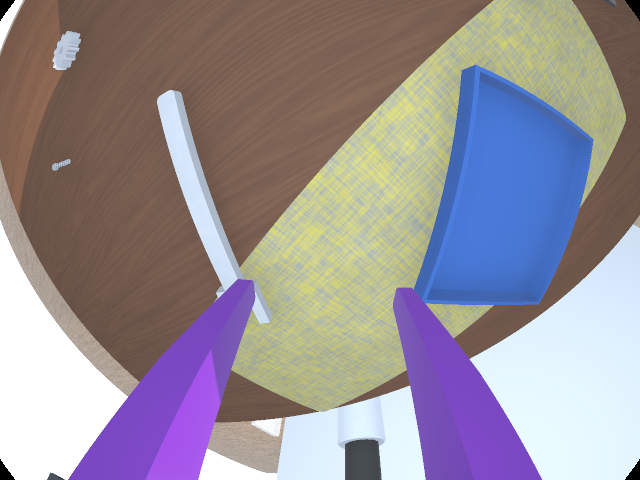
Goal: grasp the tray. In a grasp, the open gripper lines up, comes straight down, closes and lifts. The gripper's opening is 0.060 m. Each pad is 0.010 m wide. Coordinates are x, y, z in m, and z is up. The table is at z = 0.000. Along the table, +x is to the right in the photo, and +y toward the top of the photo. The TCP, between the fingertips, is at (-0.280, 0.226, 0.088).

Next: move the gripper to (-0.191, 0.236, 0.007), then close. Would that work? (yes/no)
yes

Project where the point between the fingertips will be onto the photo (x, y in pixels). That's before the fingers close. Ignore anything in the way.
(445, 216)

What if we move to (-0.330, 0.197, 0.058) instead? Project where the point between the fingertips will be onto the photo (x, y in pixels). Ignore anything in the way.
(245, 298)

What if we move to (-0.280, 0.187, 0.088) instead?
(323, 352)

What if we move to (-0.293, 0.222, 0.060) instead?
(302, 266)

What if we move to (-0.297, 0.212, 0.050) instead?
(297, 274)

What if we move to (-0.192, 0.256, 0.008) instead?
(449, 190)

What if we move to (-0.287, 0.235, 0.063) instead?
(312, 248)

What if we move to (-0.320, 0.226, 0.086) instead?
(236, 286)
